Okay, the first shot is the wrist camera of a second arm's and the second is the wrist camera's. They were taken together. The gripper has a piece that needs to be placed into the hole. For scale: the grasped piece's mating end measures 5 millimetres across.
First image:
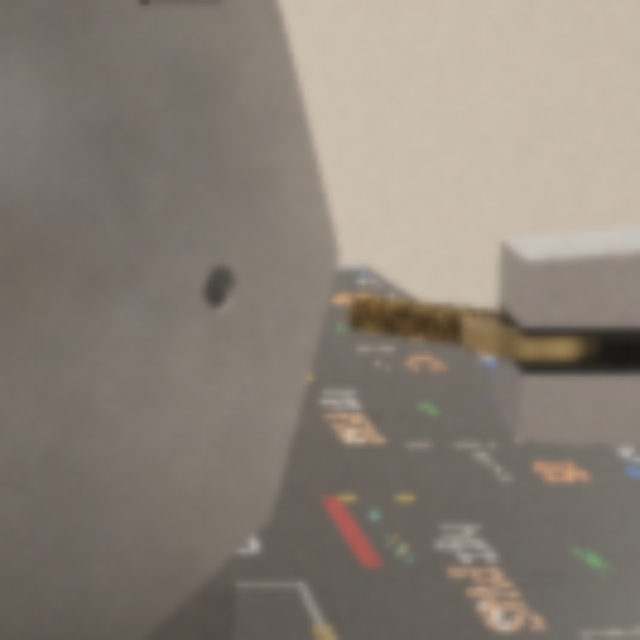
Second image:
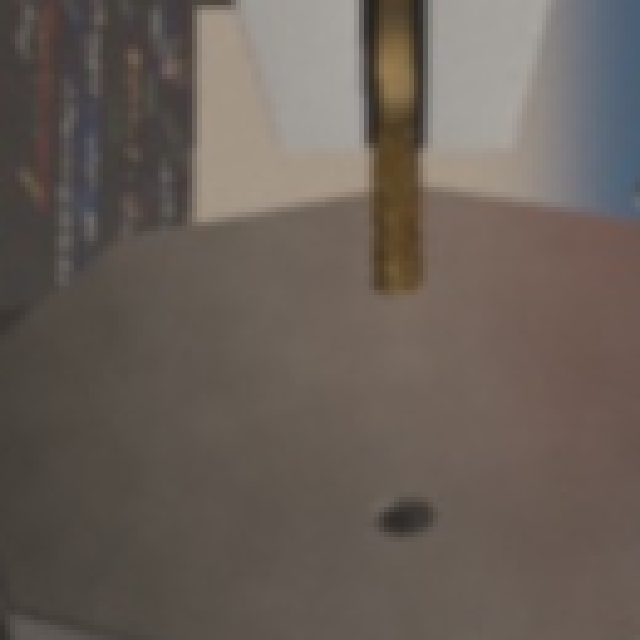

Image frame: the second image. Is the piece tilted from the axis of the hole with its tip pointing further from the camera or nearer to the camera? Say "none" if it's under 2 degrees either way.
none
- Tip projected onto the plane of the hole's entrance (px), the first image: (207, 292)
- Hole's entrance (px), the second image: (403, 516)
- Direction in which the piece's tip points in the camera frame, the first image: [-0.67, -0.03, 0.74]
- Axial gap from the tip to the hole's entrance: 24.9 mm
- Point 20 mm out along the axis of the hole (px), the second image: (400, 344)
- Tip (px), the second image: (397, 285)
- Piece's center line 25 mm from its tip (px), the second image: (393, 37)
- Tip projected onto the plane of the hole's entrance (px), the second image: (401, 500)
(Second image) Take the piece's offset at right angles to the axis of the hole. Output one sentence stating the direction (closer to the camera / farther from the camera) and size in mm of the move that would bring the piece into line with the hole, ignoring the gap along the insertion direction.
Move it 2.8 mm closer to the camera.
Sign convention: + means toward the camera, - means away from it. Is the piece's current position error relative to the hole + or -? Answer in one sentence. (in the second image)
The error is -.
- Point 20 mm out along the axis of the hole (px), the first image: (338, 304)
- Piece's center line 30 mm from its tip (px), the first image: (568, 339)
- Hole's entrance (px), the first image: (220, 289)
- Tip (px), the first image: (356, 312)
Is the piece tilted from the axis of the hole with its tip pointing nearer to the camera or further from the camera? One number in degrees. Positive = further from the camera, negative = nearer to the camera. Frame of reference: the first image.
0
